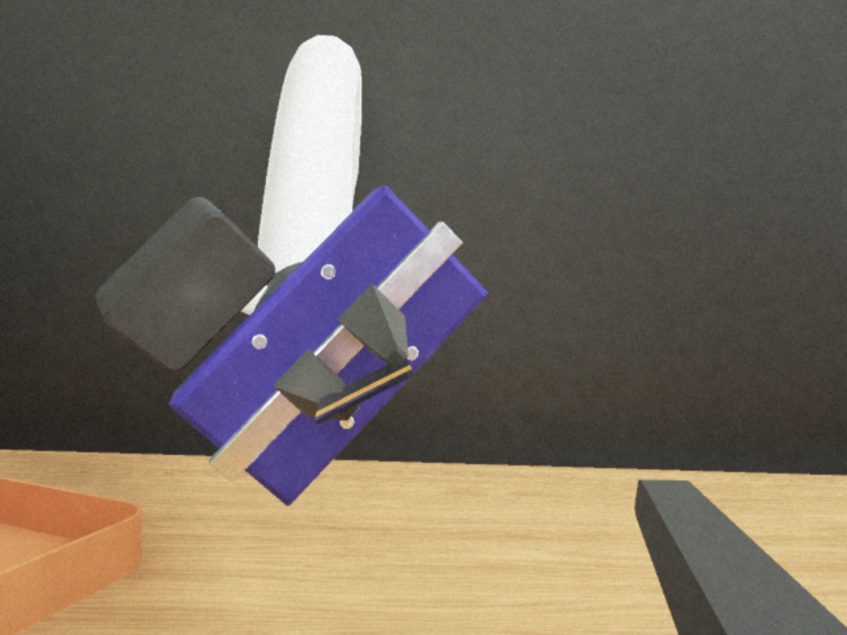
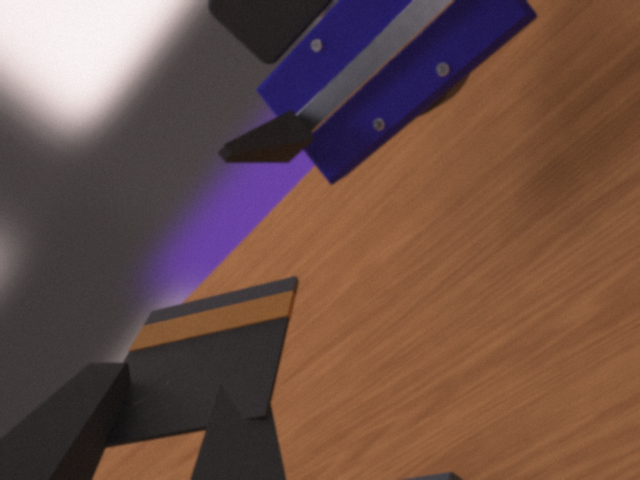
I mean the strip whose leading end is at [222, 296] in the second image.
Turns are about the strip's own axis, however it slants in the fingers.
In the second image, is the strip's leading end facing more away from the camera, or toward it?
Away
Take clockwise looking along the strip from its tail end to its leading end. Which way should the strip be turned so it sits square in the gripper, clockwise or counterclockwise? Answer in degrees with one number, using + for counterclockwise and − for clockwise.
-19
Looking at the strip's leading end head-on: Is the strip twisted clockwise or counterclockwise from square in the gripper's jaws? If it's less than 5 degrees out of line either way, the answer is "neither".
Clockwise
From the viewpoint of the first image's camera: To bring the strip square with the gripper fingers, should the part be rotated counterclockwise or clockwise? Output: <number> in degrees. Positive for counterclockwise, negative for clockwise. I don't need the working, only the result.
19
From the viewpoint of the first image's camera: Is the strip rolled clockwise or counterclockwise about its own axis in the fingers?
Clockwise
